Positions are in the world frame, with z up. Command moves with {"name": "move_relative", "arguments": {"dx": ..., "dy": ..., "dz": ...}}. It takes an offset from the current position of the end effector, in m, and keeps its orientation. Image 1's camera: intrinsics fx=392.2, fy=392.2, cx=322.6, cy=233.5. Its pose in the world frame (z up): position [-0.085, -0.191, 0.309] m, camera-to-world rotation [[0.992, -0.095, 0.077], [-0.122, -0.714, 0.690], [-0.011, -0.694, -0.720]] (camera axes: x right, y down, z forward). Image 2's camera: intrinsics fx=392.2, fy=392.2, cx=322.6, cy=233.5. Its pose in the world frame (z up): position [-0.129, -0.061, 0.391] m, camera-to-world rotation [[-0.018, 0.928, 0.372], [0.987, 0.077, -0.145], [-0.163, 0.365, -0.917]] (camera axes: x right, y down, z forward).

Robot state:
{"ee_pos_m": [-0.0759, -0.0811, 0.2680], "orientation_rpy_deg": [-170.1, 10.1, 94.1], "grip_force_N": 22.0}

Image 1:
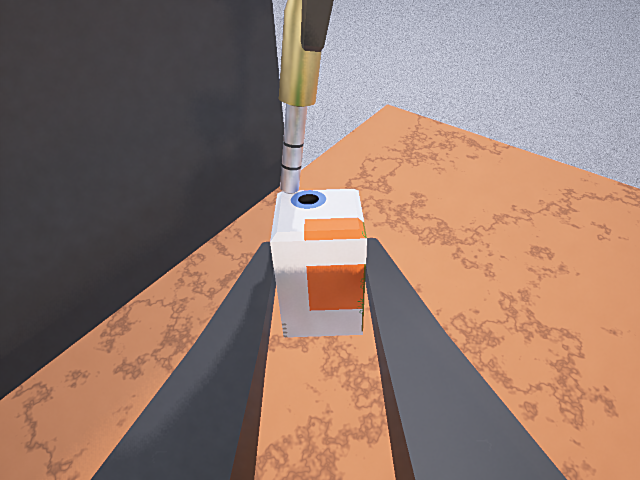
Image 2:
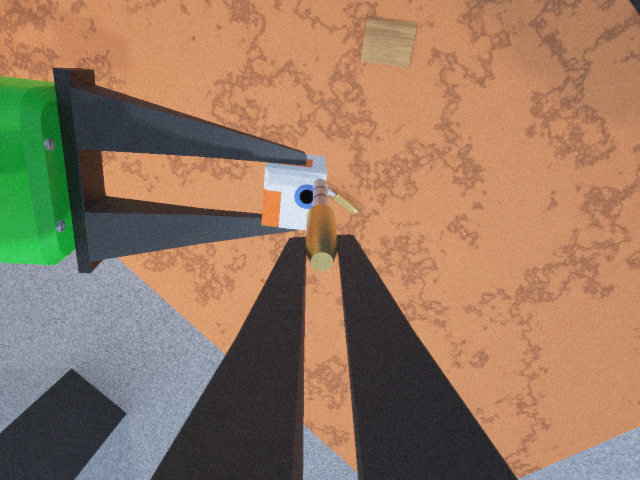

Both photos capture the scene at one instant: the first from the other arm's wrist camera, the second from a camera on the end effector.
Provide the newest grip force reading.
22.0 N

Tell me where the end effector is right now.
[-0.0759, -0.0811, 0.2680]

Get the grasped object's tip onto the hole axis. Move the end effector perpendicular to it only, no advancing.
{"name": "move_relative", "arguments": {"dx": 0.0059, "dy": -0.0057, "dz": 0.0010}}
